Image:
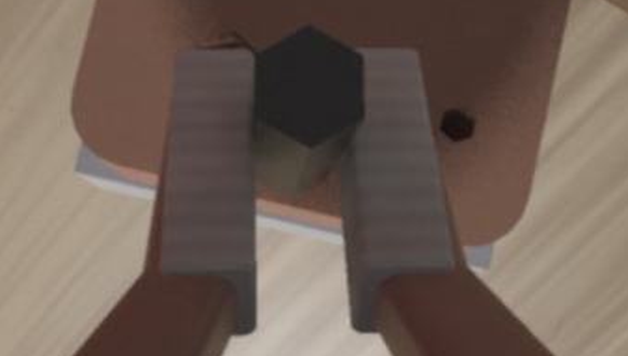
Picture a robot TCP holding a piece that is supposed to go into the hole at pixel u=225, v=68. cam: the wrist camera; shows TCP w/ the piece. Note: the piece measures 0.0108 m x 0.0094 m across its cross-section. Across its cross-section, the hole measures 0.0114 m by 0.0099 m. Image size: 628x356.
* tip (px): (290, 158)
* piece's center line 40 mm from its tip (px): (307, 94)
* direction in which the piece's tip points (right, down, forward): [-0.04, 0.08, 1.00]
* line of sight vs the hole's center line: 14.0 deg
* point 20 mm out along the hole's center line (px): (220, 28)
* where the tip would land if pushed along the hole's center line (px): (287, 168)
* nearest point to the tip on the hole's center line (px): (223, 50)
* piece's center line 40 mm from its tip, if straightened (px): (307, 94)
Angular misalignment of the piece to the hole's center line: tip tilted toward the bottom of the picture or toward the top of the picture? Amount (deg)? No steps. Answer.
0.0 deg
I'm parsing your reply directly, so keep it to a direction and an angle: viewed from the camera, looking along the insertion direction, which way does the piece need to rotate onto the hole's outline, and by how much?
clockwise 14.1°
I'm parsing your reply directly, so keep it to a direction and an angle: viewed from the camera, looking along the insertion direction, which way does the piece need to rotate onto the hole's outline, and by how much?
clockwise 14.1°
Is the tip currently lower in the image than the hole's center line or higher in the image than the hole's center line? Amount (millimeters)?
lower, 15 mm
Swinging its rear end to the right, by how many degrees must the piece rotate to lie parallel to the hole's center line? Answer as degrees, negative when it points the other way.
0.0
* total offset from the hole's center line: 17 mm
